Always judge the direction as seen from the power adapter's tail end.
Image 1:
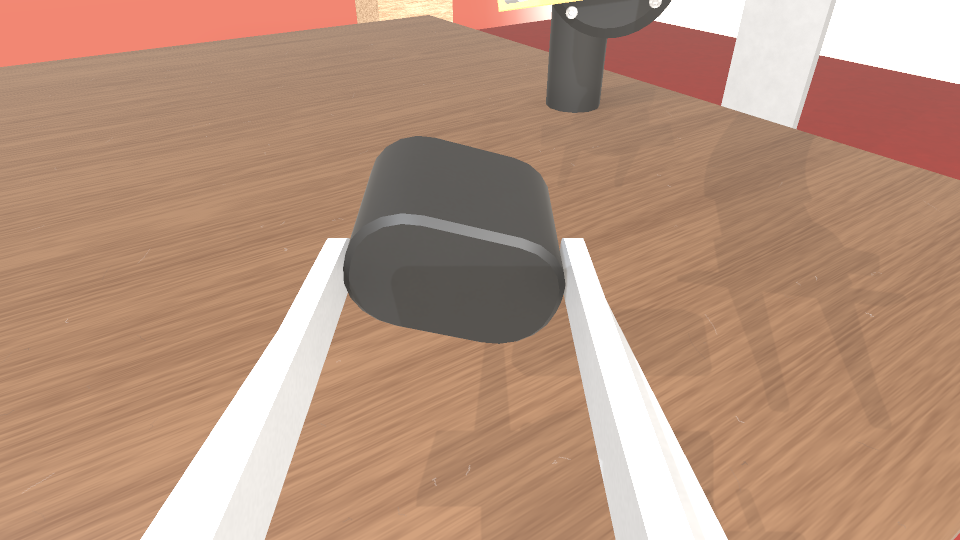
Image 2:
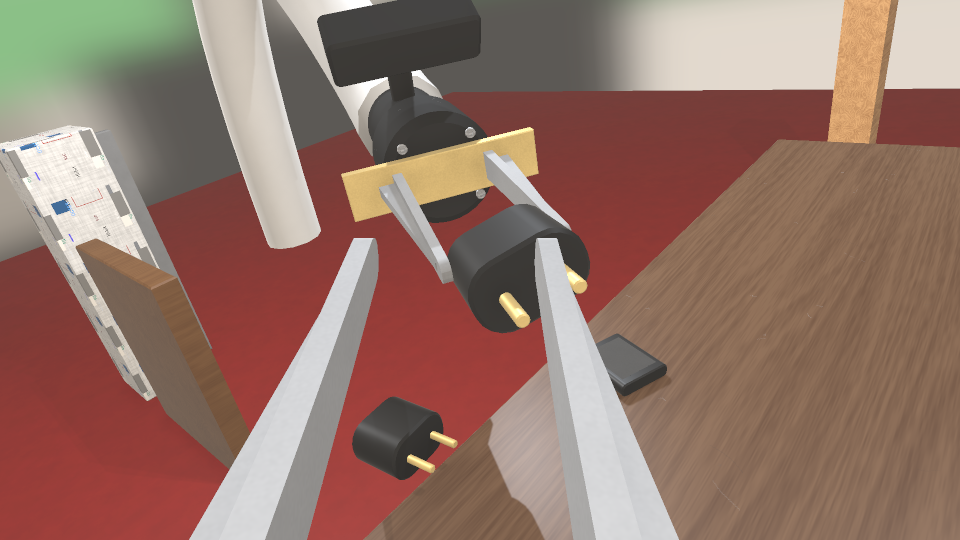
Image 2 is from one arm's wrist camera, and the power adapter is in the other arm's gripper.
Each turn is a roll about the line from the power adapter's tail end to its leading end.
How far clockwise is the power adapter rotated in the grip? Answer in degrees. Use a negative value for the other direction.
15

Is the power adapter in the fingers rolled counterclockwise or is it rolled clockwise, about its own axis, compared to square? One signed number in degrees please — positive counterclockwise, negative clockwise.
-15
